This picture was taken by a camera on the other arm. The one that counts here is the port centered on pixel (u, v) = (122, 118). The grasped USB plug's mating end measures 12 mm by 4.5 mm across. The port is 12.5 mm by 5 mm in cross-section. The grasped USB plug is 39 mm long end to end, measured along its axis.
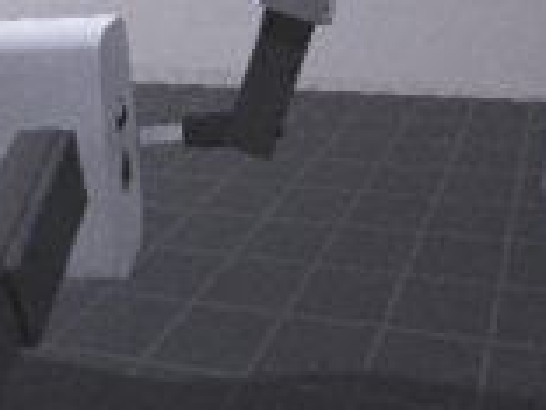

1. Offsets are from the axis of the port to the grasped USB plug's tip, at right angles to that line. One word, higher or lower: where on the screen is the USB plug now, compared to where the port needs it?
lower
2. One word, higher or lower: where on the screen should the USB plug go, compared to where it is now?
higher
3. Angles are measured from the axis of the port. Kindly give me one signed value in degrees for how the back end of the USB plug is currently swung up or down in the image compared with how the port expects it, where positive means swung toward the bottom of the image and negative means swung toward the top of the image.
-2°
